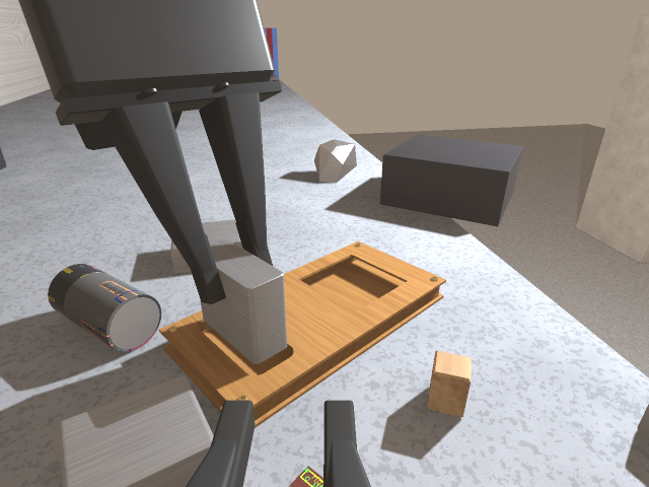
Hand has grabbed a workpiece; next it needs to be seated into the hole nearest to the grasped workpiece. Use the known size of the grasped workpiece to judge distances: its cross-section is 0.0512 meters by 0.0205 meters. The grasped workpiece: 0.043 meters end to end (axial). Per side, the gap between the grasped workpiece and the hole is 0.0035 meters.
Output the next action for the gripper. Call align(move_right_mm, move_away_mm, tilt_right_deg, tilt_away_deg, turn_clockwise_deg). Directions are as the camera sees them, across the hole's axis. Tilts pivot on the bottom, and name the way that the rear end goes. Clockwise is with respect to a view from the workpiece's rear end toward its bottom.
align(-0.3, 0.5, 0, 0, 0)

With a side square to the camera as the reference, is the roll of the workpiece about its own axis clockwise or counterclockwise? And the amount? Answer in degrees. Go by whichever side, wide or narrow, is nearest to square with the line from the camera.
30 deg counterclockwise

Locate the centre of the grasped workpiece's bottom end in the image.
[243, 332]

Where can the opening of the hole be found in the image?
[243, 337]

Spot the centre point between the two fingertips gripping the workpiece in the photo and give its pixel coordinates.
[240, 288]

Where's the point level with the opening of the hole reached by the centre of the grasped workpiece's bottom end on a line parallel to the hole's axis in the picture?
[244, 337]
